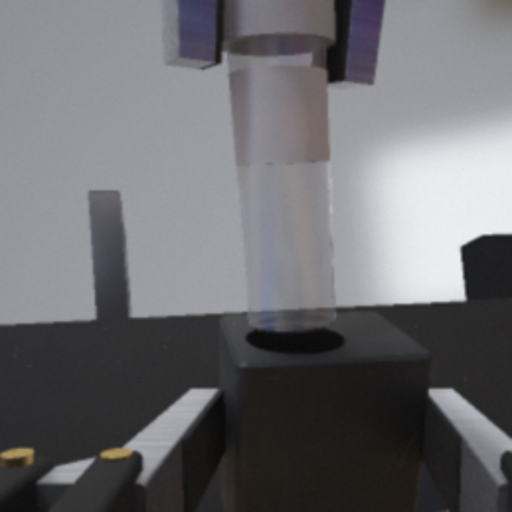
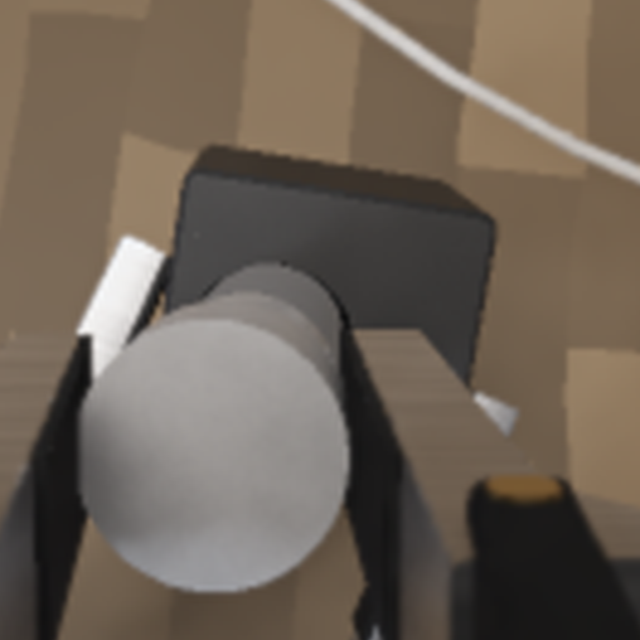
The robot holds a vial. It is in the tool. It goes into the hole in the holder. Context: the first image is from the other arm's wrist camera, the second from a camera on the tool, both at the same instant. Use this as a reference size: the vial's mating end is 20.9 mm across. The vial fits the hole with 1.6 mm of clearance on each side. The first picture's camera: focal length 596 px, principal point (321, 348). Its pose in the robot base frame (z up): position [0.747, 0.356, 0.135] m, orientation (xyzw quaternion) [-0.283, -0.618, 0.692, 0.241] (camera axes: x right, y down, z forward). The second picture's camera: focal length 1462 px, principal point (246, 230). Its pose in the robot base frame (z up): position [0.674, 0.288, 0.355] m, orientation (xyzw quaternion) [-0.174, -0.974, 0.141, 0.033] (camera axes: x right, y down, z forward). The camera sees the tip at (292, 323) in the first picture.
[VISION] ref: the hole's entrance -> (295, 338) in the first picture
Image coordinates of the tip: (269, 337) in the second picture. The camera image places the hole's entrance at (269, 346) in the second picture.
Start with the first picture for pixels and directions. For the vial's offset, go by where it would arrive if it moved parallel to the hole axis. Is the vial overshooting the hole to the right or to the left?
left
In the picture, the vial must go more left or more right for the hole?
More right
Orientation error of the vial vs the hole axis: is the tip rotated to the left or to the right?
Right
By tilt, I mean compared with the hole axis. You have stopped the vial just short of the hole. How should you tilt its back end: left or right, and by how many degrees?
Right, 5°
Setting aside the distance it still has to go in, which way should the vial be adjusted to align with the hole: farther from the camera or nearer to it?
Nearer
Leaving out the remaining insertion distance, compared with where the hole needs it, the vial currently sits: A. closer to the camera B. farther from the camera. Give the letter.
B
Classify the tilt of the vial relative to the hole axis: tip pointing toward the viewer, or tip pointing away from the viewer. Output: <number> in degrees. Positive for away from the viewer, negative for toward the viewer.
-1
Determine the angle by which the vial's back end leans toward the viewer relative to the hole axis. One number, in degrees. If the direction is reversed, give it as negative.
-1
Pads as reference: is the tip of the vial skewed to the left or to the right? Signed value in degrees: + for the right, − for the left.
6
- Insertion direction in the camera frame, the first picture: [-0.04, 0.95, 0.31]
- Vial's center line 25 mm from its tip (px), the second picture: (255, 366)
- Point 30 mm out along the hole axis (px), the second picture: (270, 395)
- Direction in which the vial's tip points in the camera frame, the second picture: [0.09, -0.07, 0.99]
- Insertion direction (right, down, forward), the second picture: [0.02, -0.12, 0.99]
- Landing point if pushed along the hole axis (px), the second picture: (269, 332)
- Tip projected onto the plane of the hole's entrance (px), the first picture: (292, 335)
